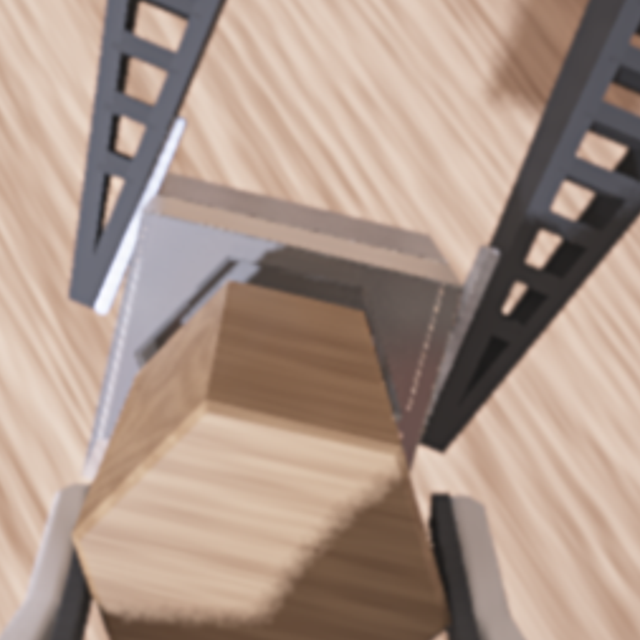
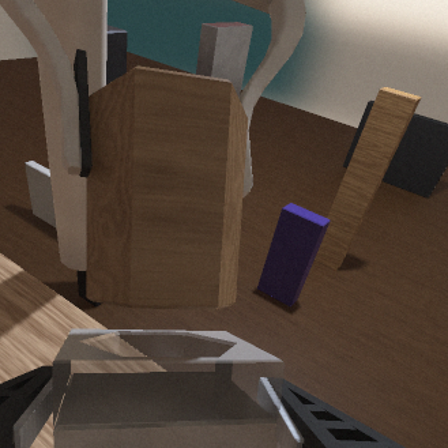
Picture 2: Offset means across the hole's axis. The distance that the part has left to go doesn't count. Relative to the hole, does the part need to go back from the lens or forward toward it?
Back from the lens, 1.0 mm.

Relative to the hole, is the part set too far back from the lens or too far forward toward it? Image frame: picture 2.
Too far forward toward the lens, 1.0 mm.

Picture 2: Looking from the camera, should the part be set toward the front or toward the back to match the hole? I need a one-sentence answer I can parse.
It should be set toward the back.
